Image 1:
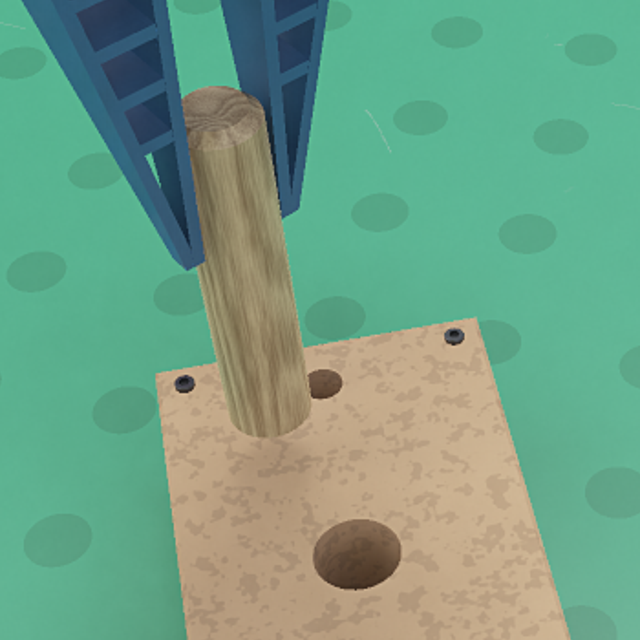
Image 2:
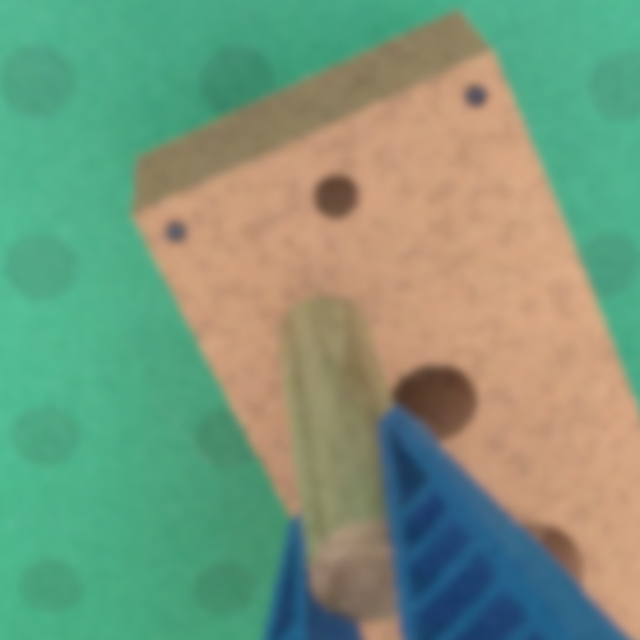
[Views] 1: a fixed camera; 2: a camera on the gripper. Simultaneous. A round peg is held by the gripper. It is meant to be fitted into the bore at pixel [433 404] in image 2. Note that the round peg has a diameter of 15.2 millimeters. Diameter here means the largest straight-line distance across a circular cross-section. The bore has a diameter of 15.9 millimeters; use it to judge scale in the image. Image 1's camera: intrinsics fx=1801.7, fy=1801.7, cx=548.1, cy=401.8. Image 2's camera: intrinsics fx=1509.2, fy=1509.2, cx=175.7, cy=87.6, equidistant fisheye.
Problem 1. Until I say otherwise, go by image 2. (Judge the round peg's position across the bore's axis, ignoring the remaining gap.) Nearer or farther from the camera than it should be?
nearer

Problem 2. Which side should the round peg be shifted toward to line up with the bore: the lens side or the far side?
the far side

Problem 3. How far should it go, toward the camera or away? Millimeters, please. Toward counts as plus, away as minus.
-24.6 mm

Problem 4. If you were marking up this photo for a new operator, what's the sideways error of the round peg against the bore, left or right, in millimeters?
Left, 14.3 mm
